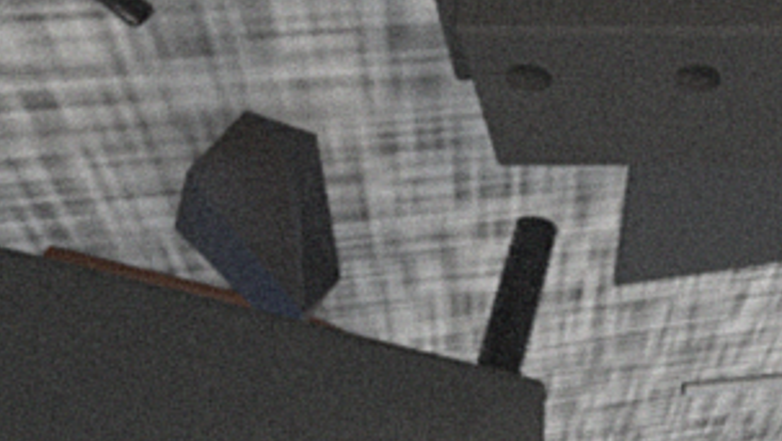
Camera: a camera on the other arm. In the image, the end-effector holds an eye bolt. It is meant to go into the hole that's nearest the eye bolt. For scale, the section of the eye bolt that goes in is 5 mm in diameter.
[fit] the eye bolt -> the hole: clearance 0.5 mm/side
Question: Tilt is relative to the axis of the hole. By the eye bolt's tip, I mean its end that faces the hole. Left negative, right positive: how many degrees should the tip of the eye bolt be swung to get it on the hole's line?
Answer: -9°

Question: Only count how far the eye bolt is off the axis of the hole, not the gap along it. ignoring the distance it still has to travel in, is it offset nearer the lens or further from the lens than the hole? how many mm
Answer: nearer the lens, 1.8 mm

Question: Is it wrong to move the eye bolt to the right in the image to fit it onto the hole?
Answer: Yes

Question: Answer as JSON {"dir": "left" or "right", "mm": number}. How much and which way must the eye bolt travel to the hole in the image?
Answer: {"dir": "left", "mm": 2.9}

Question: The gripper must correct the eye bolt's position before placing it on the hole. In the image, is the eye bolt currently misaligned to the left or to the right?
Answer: To the right
